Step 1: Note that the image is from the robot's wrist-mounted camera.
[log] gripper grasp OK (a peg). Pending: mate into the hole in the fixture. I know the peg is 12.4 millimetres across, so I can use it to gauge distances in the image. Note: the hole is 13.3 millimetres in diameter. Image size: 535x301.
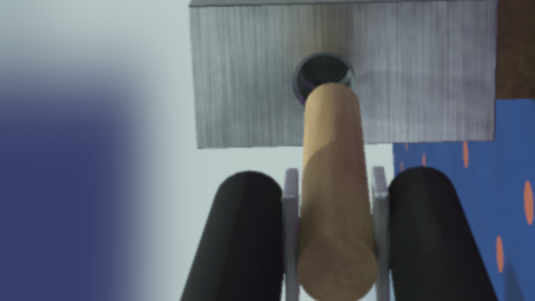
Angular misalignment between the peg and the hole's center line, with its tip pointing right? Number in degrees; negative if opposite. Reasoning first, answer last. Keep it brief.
Tip at (332, 108)
50 mm back along its center line: (335, 203)
If it were straight, that would be at (336, 203)
The difference has a component of 1.2 px left
At about 5.65 px/mm, that's 1.2 / 5.65 = 0.2 mm
Its back end leans asin(0.2 / 50) = 0° that way
=> 0

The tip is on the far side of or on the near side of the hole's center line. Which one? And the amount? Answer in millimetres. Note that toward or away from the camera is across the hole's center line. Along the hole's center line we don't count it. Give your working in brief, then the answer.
Tip at (332, 108), hole at (324, 82)
Gap along the axis ≈ 13.2 mm
Pushed straight in, it lands at (331, 90)
Its miss has a component of 7.9 px to the far side
Scale that way ≈ 3.98 px/mm
Offset = 7.9 / 3.98 = 2.0 mm
=> Far side, 2.0 mm

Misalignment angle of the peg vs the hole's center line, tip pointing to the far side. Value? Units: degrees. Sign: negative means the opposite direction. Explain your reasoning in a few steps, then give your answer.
If it were straight, the peg would be seen about 20° from end-on
It's seen about 20° from end-on
Its back end leans 20 - 20 = 0°
=> 0

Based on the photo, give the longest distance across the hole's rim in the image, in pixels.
56 px

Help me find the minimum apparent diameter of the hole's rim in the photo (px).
53 px

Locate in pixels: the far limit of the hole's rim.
(325, 109)

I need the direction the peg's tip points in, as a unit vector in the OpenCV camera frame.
[-0.02, -0.26, 0.97]

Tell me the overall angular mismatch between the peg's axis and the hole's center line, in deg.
0°
